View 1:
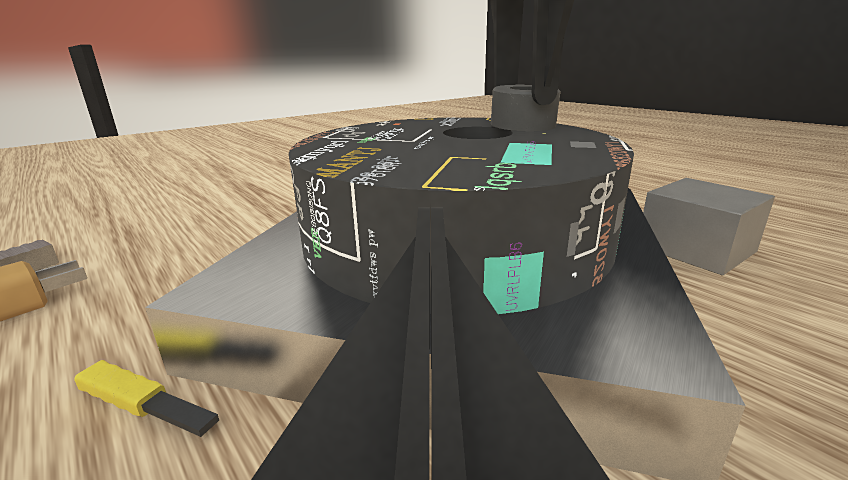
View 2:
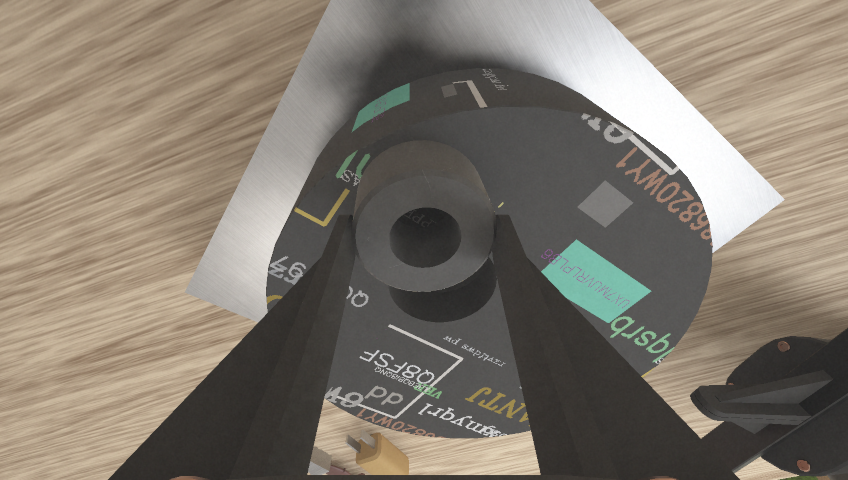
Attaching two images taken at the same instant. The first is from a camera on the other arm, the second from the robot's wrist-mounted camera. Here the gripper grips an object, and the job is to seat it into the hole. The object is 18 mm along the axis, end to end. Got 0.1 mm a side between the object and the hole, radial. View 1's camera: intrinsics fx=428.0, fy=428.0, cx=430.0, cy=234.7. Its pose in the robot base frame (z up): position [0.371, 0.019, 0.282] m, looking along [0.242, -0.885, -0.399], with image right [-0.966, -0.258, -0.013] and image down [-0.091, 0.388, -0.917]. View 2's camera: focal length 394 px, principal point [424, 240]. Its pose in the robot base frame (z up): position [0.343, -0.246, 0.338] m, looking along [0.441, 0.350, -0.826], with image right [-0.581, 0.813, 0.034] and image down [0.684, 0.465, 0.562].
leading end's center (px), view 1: [522, 124]
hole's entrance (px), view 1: [477, 132]
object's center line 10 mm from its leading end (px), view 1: [524, 104]
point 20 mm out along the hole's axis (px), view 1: [478, 89]
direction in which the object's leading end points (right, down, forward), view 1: [0.00, 0.90, 0.43]
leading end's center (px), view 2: [420, 201]
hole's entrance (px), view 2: [442, 283]
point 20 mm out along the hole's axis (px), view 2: [448, 332]
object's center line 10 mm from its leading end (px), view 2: [422, 220]
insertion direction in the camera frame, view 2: [-0.03, -0.56, 0.83]
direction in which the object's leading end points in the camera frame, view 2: [-0.07, -0.56, 0.83]
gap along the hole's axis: 0.7 mm
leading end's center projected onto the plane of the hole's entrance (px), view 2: [420, 199]
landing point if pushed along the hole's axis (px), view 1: [522, 126]
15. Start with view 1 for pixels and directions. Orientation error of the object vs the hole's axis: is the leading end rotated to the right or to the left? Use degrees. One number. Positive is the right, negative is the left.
-1
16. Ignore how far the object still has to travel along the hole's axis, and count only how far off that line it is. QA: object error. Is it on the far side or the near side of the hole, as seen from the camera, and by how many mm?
Far side, 20.6 mm
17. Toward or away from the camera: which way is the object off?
Away from the camera
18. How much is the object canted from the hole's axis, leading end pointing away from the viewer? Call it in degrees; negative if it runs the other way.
2
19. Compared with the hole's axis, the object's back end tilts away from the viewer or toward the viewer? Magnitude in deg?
2 degrees toward
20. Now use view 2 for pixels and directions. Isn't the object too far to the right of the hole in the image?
No
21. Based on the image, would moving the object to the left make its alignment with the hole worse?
Yes
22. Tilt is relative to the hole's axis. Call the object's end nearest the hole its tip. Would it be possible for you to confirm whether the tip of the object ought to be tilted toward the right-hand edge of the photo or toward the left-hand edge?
It ought to be tilted toward the right-hand edge.
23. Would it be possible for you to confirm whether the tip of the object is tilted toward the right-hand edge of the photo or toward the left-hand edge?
It is tilted toward the left-hand edge.
